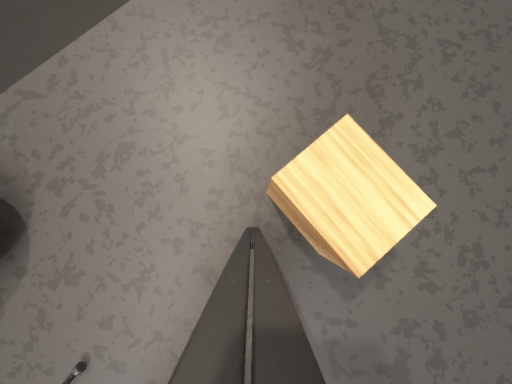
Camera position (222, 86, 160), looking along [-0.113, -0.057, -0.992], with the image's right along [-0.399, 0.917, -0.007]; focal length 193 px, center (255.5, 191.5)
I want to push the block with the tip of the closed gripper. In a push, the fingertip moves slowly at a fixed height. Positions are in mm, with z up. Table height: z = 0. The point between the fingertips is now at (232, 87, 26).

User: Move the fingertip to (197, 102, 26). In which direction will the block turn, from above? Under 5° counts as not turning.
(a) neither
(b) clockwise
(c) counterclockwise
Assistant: b

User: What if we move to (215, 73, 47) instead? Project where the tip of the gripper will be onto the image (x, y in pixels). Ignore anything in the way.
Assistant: (242, 195)

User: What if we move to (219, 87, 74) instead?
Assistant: (262, 209)
